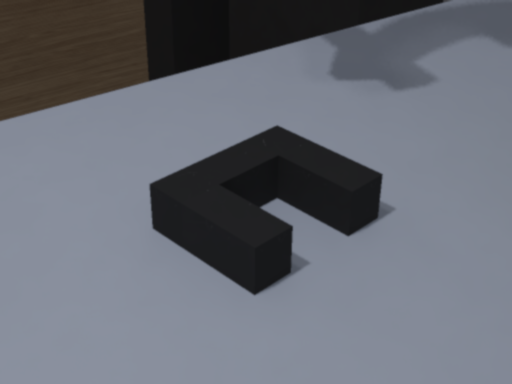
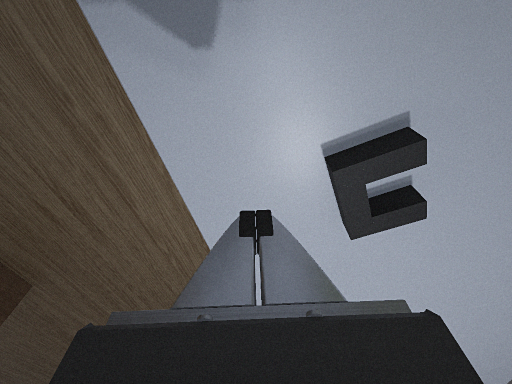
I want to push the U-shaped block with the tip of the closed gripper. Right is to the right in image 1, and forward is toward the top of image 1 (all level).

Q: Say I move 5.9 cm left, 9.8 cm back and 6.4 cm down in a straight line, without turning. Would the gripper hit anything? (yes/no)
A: no
